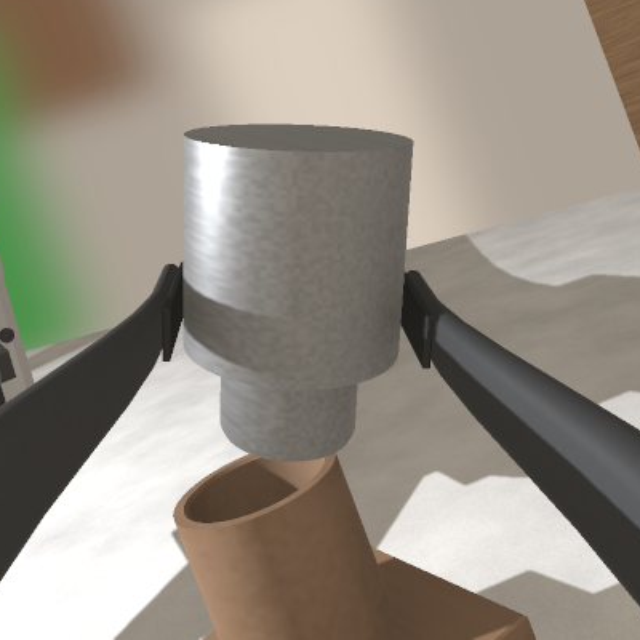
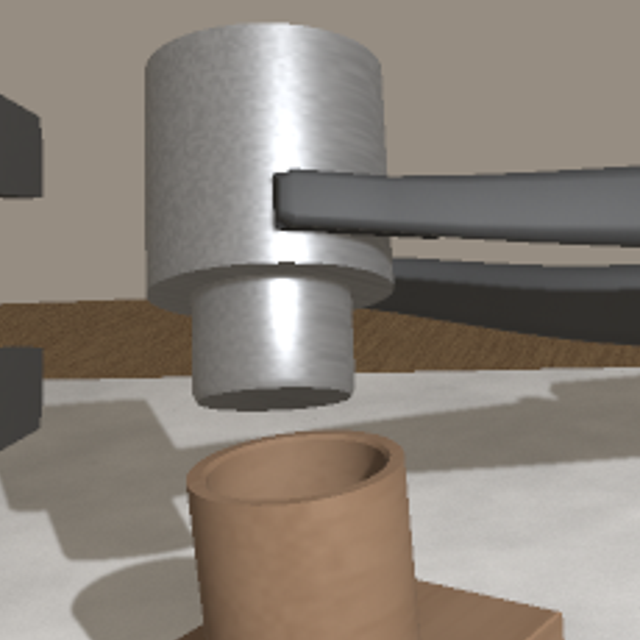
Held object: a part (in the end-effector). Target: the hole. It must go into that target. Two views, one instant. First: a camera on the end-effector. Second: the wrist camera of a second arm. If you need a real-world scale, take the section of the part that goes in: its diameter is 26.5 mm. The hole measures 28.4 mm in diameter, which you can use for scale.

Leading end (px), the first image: (287, 426)
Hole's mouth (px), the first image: (254, 481)
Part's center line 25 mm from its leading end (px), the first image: (291, 306)
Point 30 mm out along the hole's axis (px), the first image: (201, 339)
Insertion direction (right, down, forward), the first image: [0.35, 0.94, 0.00]
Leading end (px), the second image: (274, 399)
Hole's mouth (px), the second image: (296, 464)
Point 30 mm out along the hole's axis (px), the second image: (276, 278)
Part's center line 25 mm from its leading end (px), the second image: (270, 253)
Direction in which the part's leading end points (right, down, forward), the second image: [0.07, 0.97, -0.25]
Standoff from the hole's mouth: 8.2 mm
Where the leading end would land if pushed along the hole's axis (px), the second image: (280, 447)
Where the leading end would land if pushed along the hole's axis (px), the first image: (301, 465)

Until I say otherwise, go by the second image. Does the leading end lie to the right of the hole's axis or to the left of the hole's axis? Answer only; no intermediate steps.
Left

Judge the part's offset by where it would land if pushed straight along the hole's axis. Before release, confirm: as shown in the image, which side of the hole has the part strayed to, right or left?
Left

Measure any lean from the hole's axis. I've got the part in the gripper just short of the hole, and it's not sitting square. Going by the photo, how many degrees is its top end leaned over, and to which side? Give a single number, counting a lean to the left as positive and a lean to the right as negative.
-4.2°

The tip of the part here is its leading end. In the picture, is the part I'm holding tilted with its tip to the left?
Yes

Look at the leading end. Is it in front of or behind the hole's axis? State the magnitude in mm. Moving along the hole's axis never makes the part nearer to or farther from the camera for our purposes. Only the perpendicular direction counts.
9.7 mm behind

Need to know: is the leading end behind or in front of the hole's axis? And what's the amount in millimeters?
9.7 mm behind

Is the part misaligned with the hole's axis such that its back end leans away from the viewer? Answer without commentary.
Yes

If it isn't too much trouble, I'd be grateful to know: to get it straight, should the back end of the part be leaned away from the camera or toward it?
Toward
